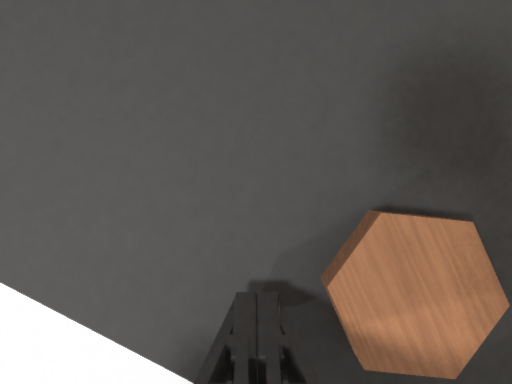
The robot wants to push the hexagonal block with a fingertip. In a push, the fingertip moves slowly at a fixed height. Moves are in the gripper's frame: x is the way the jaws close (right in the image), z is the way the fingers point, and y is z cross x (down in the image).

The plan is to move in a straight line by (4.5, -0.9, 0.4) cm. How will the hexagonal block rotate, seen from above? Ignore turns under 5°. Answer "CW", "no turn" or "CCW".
CW

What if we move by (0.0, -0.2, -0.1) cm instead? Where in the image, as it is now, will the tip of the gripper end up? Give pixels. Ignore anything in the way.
(257, 305)

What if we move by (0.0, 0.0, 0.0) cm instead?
(257, 307)

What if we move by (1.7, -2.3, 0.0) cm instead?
(313, 249)
